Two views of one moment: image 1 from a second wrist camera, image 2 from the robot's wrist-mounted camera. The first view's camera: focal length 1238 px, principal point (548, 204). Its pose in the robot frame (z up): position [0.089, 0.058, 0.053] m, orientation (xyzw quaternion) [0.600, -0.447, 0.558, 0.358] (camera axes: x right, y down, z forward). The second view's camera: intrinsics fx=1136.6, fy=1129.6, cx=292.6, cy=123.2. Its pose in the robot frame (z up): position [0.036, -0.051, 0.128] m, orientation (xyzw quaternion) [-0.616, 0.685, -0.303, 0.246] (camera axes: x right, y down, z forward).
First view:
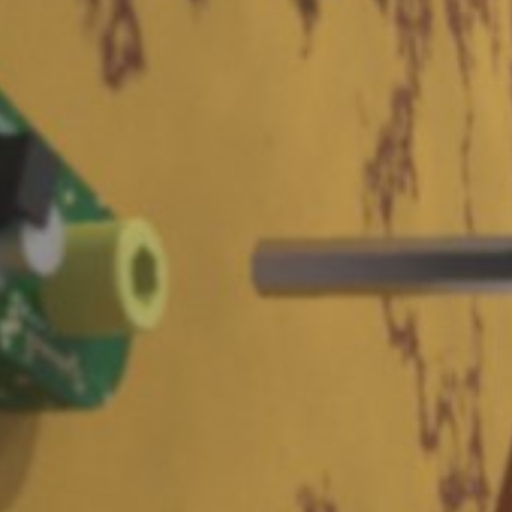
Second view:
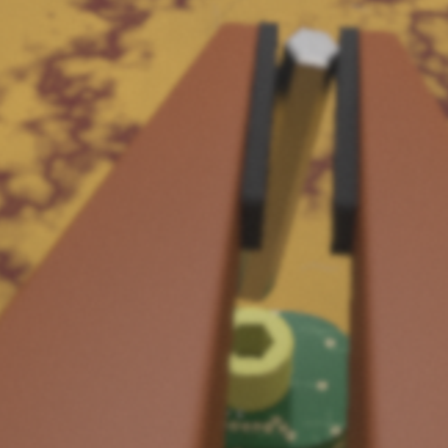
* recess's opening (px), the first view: (144, 275)
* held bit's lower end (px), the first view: (256, 268)
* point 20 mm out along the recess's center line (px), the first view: (325, 264)
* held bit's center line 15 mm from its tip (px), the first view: (398, 266)
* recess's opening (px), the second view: (250, 340)
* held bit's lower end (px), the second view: (250, 286)
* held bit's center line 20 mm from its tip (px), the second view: (276, 186)
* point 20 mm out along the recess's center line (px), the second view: (251, 251)
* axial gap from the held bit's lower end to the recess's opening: 12 mm
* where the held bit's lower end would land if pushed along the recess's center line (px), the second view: (249, 340)
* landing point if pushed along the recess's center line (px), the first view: (144, 275)
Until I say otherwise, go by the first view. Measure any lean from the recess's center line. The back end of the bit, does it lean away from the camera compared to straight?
Yes
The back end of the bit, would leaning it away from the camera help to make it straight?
No
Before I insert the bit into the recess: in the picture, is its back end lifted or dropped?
Dropped
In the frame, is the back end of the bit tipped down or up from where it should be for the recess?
down
